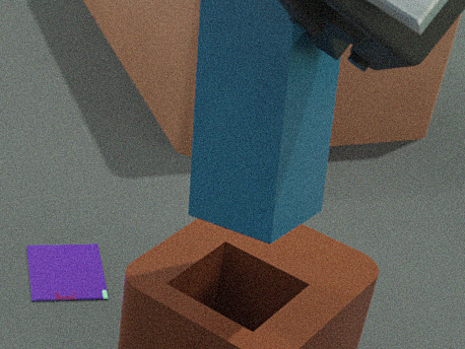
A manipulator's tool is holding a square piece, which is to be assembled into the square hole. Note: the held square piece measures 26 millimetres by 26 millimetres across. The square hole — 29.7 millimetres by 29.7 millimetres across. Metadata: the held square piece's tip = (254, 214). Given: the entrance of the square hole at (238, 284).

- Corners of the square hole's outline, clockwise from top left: (165, 283), (225, 241), (309, 284), (253, 332)
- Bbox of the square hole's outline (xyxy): [165, 241, 309, 332]
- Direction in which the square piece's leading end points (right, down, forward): [-0.01, 0.89, 0.45]
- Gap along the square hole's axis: 23.7 mm
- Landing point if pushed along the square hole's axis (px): (242, 283)

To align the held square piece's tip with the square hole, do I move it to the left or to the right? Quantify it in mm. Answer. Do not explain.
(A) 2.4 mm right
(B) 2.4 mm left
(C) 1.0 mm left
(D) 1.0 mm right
C

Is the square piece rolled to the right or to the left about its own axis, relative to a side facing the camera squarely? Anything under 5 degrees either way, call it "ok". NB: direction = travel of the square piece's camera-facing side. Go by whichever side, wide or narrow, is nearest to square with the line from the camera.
Left

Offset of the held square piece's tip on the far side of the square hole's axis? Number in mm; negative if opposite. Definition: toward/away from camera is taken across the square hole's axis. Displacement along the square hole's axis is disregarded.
0.6

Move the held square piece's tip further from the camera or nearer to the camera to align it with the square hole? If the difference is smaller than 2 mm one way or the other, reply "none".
none

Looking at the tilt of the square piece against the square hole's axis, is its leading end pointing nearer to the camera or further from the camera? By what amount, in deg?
Nearer, 7 degrees

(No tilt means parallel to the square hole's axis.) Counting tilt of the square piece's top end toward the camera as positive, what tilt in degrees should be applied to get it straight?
7°

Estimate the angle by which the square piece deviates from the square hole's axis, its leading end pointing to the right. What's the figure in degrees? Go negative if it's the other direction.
5

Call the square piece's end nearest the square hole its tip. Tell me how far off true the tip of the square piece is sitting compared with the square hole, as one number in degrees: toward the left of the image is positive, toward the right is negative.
-5°
